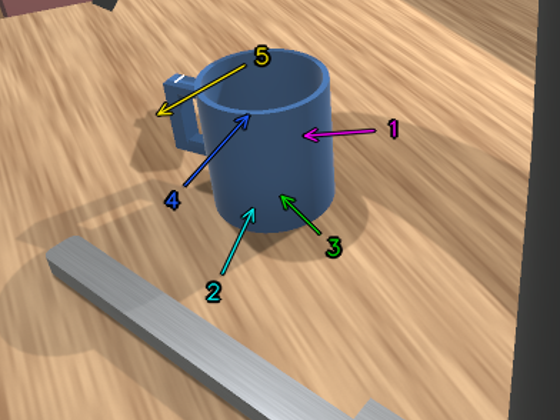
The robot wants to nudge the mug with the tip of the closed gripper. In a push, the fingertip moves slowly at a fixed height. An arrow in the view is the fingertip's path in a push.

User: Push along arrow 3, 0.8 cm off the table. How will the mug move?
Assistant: It slides along with almost no turn.
